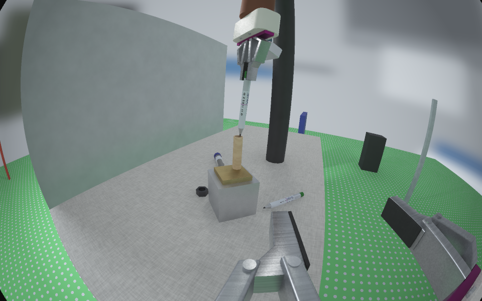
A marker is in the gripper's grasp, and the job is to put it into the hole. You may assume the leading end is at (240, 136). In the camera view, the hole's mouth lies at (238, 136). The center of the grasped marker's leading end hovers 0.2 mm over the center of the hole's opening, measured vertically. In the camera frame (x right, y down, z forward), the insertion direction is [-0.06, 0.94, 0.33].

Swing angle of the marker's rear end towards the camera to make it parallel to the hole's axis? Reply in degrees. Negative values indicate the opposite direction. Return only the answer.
-7.7
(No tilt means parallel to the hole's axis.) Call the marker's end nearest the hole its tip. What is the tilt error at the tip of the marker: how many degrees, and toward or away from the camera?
7.7° away from the camera
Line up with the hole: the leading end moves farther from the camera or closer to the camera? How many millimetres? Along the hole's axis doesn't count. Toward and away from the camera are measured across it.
Hard to tell from this view: probably between 5 mm closer and 25 mm farther. I'd look again from closer, or from another side.
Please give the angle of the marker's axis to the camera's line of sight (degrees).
67.5
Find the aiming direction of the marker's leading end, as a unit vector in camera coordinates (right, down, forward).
[-0.12, 0.88, 0.45]
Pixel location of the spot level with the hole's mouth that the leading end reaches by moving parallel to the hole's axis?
(240, 136)
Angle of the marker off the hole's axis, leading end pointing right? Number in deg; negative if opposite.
-3.6
